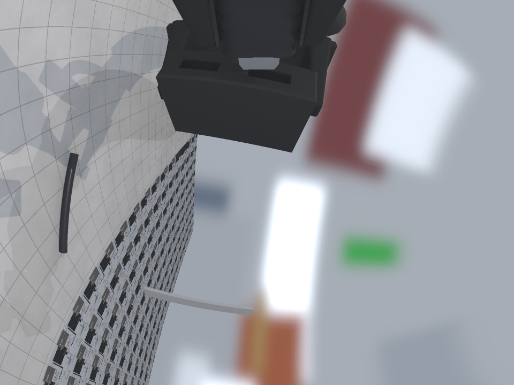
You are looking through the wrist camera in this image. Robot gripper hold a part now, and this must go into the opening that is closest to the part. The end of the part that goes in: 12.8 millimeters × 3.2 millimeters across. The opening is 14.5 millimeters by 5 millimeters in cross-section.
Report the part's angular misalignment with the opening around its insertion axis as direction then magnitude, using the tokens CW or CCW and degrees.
CCW 11

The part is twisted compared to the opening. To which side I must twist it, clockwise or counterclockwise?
Clockwise

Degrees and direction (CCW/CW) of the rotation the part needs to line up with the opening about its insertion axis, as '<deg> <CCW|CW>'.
11 CW

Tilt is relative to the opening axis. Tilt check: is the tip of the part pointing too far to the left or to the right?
right

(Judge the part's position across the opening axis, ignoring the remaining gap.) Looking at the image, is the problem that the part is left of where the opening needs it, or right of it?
It's left of it.

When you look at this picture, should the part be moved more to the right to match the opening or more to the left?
right

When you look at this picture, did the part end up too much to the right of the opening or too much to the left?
left
